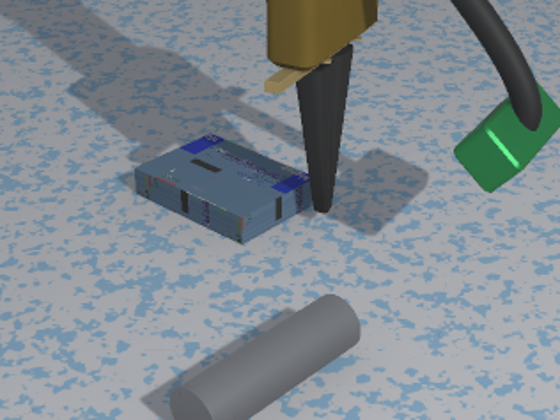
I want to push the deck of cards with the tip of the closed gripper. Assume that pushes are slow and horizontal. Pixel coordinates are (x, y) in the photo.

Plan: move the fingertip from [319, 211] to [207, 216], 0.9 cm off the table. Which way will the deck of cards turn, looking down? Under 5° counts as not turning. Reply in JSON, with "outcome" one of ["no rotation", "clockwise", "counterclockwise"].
{"outcome": "clockwise"}
